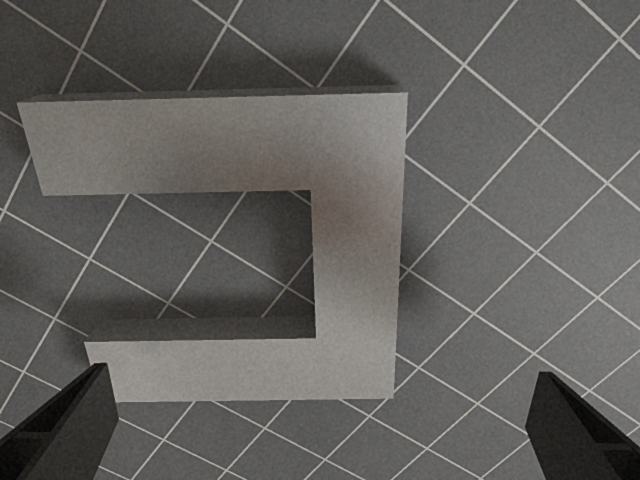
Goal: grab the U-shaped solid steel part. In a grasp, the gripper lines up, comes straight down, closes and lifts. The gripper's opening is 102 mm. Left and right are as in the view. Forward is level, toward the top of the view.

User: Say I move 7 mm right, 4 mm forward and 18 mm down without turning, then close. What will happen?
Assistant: A finger hits the U-shaped solid steel part on the way in.
